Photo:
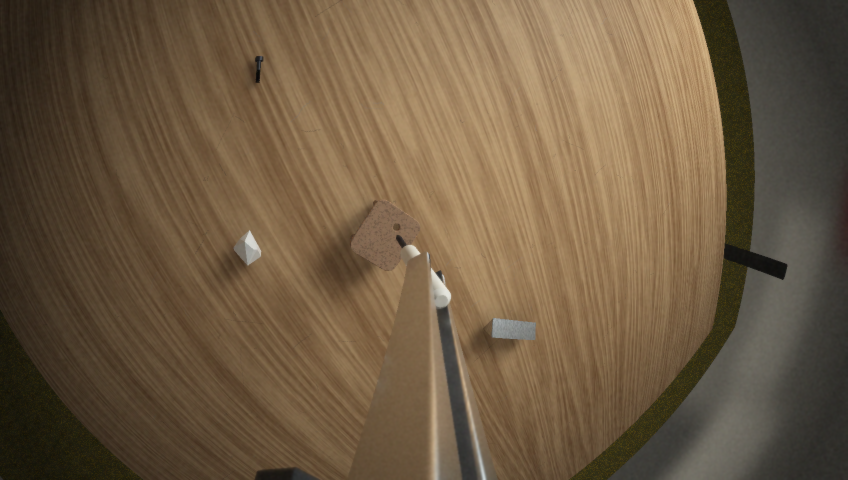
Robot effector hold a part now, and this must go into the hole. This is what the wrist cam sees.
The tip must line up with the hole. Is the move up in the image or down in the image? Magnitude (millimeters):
2.3 mm up
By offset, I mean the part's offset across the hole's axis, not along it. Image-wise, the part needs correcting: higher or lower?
Higher
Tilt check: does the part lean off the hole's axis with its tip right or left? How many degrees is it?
4 degrees right
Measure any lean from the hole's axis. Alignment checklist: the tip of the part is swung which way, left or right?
right
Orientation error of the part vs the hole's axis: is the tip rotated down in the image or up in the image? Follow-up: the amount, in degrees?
4 degrees up
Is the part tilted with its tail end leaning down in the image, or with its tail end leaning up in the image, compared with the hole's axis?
down
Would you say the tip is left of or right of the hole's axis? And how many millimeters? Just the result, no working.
2.9 mm left
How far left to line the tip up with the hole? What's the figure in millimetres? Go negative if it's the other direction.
-2.9
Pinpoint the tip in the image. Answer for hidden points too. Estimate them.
[397, 235]
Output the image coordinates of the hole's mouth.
[396, 227]
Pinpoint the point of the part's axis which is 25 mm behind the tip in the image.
[406, 248]
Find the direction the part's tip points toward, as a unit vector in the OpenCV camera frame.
[-0.27, -0.31, 0.91]
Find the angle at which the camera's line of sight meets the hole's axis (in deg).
19
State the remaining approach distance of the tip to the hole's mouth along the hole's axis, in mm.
11.7 mm
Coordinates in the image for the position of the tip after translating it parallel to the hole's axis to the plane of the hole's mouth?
[392, 231]
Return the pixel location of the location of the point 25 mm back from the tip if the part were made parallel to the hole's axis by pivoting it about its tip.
[408, 245]
